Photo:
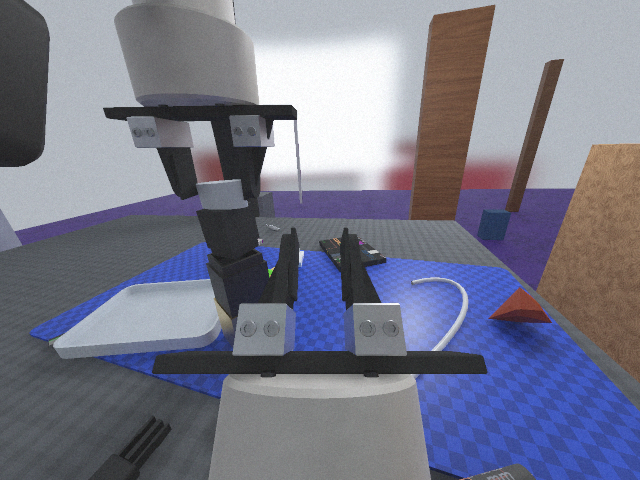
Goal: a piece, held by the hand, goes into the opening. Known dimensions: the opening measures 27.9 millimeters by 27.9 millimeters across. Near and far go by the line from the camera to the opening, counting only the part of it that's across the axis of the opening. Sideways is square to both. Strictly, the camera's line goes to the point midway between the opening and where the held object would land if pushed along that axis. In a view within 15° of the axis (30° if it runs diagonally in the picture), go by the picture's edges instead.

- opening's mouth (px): x=234, y=253
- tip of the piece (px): x=236, y=250
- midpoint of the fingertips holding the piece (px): x=220, y=197
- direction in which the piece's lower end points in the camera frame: [0.11, 0.93, 0.36]
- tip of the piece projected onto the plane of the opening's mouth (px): x=236, y=252
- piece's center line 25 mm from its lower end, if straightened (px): x=230, y=221

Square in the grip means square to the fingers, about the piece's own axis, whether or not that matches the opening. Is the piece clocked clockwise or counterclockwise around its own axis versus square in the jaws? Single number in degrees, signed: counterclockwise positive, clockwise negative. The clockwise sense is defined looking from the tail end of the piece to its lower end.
-26.4

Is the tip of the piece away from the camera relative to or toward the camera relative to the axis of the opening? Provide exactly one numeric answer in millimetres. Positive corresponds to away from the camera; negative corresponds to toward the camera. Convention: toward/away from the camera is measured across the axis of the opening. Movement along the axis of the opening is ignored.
0.9

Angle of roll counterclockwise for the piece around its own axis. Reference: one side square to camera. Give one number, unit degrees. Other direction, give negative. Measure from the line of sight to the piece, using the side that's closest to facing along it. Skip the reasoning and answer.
35.7

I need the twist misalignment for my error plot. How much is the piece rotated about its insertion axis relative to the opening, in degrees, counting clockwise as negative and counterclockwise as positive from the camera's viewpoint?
17.2°

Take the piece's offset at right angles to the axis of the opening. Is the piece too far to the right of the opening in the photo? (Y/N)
Y

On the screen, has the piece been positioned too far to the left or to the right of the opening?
It has been positioned too far to the right.
